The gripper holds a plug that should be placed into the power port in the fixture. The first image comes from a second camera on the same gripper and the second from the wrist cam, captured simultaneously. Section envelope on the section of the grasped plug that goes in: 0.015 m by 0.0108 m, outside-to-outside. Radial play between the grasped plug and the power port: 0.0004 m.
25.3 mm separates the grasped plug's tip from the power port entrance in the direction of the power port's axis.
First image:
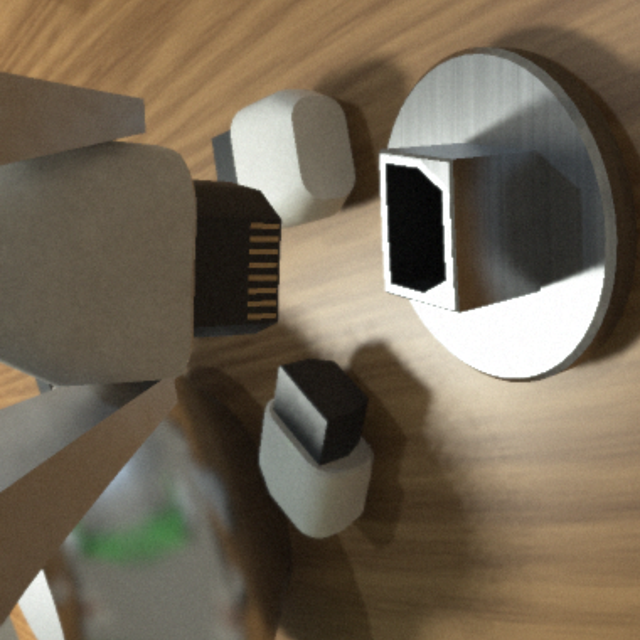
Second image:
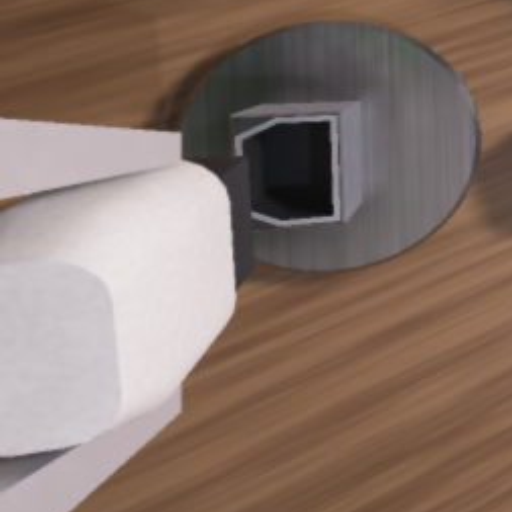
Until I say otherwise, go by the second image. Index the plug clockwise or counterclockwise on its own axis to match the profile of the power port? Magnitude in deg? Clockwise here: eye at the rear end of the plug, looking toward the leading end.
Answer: Counterclockwise, 1.2°
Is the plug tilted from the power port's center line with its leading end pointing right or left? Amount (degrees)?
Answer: Right, 1.9°
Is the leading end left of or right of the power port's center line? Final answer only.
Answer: Left
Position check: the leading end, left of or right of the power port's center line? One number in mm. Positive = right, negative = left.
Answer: -3.0
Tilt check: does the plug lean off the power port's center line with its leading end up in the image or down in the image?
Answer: Up
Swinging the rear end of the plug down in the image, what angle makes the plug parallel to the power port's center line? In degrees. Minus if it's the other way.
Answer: -7.0
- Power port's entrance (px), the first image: (415, 229)
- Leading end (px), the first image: (253, 260)
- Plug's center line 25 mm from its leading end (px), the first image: (36, 258)
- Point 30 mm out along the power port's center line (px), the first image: (203, 261)
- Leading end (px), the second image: (197, 215)
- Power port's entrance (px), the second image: (288, 171)
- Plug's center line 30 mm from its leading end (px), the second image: (31, 356)
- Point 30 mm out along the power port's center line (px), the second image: (213, 222)
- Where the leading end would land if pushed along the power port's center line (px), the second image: (265, 173)
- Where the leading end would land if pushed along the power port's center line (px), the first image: (430, 232)
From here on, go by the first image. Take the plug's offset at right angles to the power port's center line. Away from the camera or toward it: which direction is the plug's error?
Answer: Toward the camera.
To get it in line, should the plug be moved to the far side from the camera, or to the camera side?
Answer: To the far side from the camera, 2.9 mm.
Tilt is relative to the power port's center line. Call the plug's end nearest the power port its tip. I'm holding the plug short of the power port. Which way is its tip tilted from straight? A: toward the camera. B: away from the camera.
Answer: B
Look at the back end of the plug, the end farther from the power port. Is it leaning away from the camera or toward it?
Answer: Toward it
